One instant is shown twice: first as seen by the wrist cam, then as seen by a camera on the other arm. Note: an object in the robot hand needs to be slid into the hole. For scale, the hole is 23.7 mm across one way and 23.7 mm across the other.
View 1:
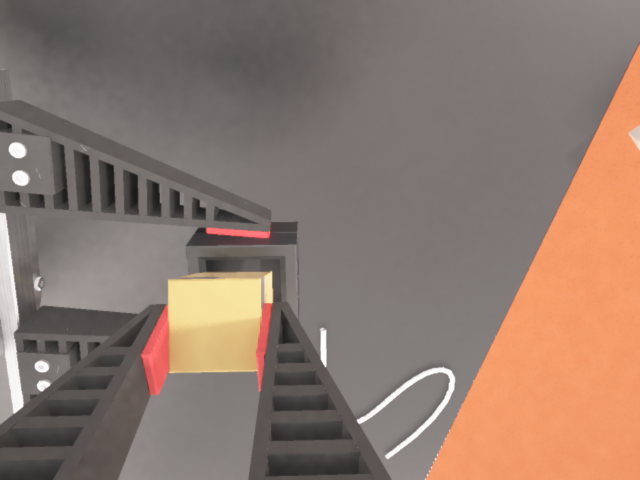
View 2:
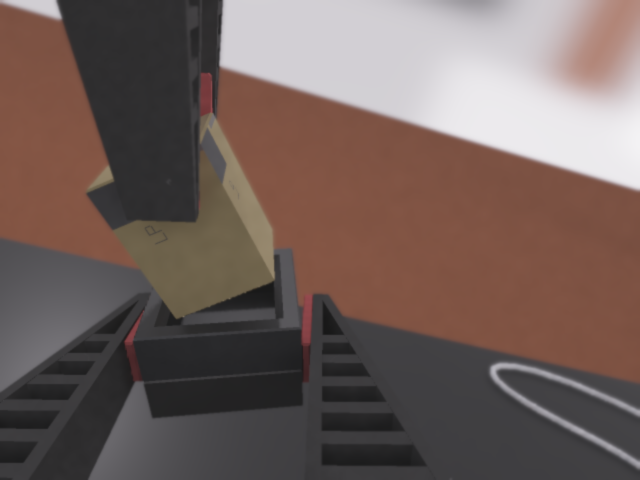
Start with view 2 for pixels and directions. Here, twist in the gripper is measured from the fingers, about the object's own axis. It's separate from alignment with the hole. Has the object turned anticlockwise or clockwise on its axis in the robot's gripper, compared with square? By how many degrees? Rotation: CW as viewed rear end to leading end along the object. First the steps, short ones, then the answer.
Across its leading end, its midline runs from [186, 288] to [272, 254]
Square in the fingers, that would run from [186, 288] to [272, 254]
So it's rolled about 0°
Answer: 0°
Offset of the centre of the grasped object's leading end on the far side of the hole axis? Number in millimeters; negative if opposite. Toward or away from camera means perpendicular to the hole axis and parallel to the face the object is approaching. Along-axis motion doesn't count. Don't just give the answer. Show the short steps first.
View 2: leading end at [229, 271], hole at [224, 286]
View 1: leading end at [236, 308], hole at [244, 295]
Let g be the gap along the axis, d the offset away from view 2's camera, and s the offset to the right in view 2
s ≈ 1.5 mm
In view 2 it looks 3.1 mm out along the axis: 0.83 g + 0.56 d = 3.1
In view 1 it looks -1.3 mm across the axis (right is positive): 0.91 d + 0.42 s = -1.3
Solving: g = 5.2 mm, d = -2.1 mm
Answer: -2.1
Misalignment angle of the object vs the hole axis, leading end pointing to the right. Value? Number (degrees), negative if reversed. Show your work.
Leading end at [229, 271]
10 mm back along its center line: [208, 237]
If it were straight, that would be at [225, 233]
The difference has a component of 17.0 px to the left
At about 4.65 px/mm, that's 17.0 / 4.65 = 3.7 mm
Its rear end leans asin(3.7 / 10) = 22° that way, so its leading end points to the right
Answer: 22
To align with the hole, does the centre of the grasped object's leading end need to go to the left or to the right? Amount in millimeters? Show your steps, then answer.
Leading end at [229, 271], hole at [224, 286]
Gap along the axis ≈ 5.2 mm
Pushed straight in, it lands at [231, 290]
Its miss has a component of 6.4 px to the right
Scale that way ≈ 4.3 px/mm
Offset = 6.4 / 4.3 = 1.5 mm
Answer: Left, 1.5 mm
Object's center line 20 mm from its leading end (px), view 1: [224, 318]
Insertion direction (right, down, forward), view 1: [-0.03, -0.35, 0.94]
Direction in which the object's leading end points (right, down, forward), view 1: [-0.02, 0.02, 1.00]
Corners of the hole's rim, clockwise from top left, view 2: [181, 263], [273, 258], [275, 313], [164, 320]
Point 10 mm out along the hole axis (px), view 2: [220, 250]
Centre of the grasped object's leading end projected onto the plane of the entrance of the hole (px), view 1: [238, 300]
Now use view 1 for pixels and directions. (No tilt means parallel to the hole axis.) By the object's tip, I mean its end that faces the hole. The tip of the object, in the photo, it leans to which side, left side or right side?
right
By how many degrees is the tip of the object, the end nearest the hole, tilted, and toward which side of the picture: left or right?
7° to the right
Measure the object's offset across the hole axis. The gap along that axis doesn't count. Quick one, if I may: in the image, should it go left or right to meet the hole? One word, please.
right
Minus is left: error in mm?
-1.2 mm
